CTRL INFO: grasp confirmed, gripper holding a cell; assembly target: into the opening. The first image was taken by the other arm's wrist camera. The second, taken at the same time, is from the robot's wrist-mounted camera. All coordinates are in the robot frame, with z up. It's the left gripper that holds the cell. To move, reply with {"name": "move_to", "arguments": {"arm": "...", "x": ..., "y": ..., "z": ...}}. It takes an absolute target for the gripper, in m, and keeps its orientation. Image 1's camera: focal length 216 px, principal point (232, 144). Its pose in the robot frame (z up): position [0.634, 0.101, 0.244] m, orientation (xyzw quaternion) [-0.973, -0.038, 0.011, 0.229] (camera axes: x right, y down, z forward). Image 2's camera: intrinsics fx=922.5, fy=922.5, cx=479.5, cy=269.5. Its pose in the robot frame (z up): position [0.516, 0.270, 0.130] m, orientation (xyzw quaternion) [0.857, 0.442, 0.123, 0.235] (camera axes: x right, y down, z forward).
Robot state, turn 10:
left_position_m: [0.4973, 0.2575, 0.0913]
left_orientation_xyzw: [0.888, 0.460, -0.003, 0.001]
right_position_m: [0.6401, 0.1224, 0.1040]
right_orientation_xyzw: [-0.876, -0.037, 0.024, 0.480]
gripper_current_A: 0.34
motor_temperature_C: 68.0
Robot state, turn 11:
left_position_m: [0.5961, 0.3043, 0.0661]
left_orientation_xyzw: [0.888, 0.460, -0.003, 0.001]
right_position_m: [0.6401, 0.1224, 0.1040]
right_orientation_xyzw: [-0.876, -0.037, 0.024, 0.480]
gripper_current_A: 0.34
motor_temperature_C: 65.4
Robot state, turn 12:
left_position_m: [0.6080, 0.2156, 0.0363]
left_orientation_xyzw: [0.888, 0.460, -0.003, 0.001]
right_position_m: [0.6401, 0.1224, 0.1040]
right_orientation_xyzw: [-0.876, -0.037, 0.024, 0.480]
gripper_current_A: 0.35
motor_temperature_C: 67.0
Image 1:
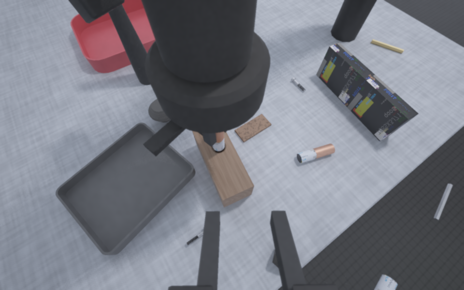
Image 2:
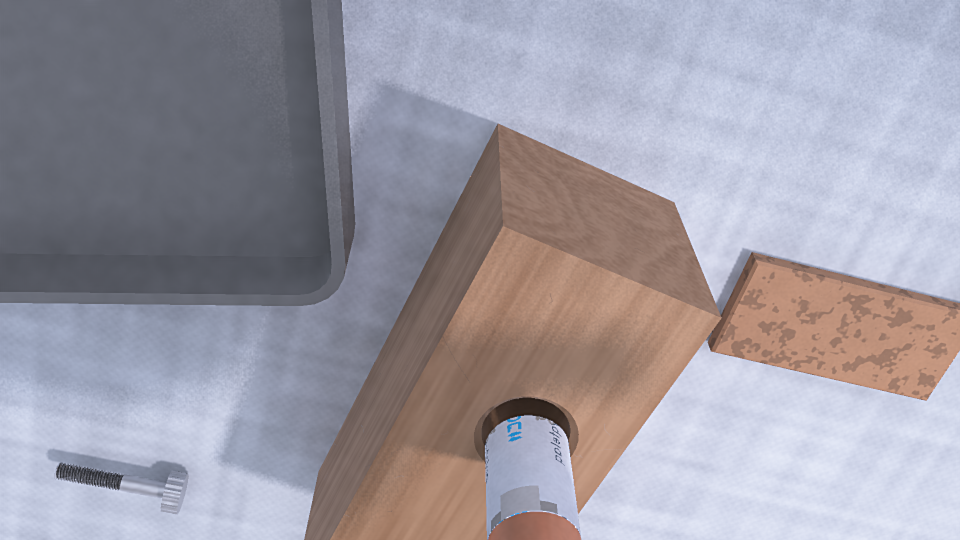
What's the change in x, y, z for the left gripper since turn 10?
[0.1107, -0.0419, -0.0550]
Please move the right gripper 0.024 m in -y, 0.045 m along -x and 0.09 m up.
{"name": "move_to", "arguments": {"arm": "right", "x": 0.5951, "y": 0.0984, "z": 0.1940}}
